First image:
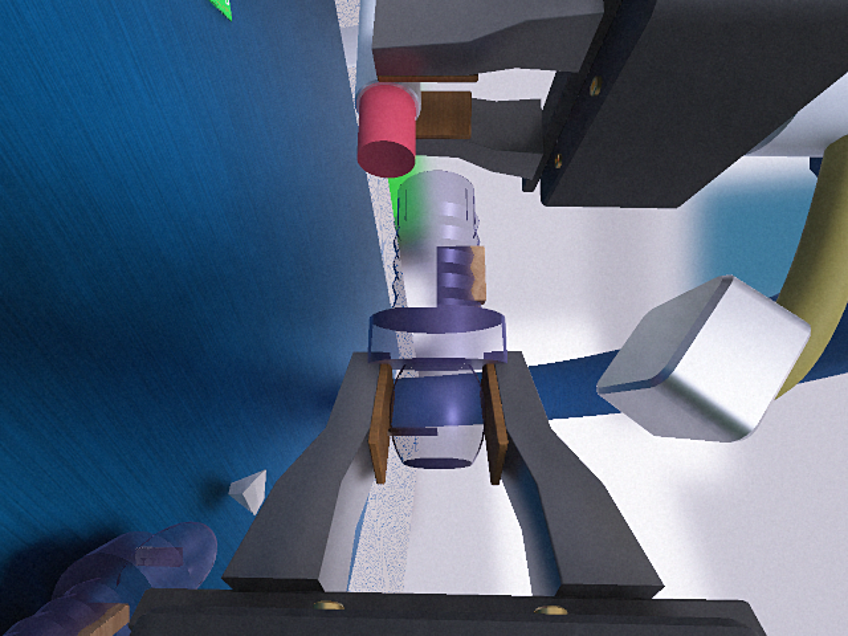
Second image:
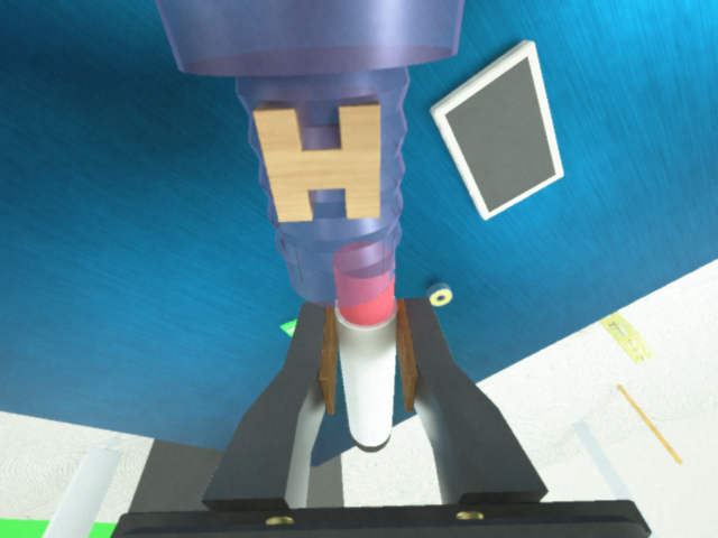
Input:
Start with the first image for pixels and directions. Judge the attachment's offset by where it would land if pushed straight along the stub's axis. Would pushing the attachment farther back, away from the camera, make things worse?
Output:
Yes
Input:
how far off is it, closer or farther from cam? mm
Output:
farther, 4.3 mm
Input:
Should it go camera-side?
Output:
Yes.
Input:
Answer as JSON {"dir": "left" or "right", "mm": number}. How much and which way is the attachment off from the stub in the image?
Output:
{"dir": "right", "mm": 17.1}
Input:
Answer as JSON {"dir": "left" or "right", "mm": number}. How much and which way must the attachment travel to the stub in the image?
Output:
{"dir": "left", "mm": 17.1}
